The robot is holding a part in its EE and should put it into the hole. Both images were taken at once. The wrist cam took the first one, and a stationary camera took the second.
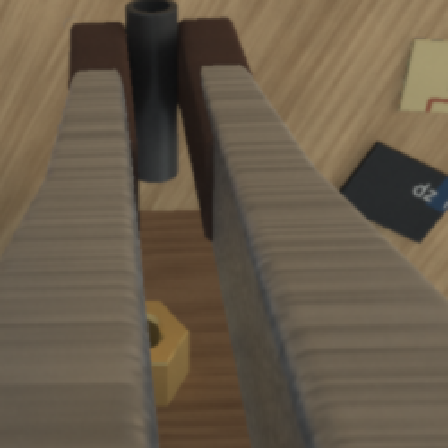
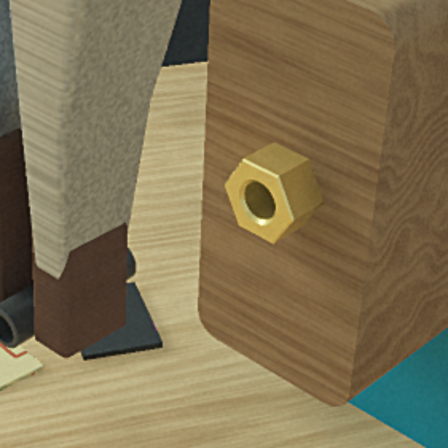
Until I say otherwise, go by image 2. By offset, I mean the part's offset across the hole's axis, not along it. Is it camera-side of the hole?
No.

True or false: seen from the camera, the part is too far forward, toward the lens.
False

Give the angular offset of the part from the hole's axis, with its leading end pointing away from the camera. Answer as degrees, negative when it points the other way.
-1

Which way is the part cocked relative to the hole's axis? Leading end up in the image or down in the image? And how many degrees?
Up, 1°
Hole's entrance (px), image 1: [137, 330]
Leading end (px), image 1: [153, 169]
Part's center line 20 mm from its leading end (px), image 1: [152, 64]
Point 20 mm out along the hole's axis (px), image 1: [135, 244]
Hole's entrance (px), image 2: [257, 202]
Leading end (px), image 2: [121, 258]
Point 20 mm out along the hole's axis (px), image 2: [193, 239]
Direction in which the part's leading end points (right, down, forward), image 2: [0.67, -0.46, 0.58]
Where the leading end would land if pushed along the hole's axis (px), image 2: [246, 188]
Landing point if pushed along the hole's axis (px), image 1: [156, 337]

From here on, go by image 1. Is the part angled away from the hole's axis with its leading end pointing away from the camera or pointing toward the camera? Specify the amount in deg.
Toward, 2°

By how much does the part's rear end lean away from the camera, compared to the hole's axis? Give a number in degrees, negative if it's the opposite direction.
2
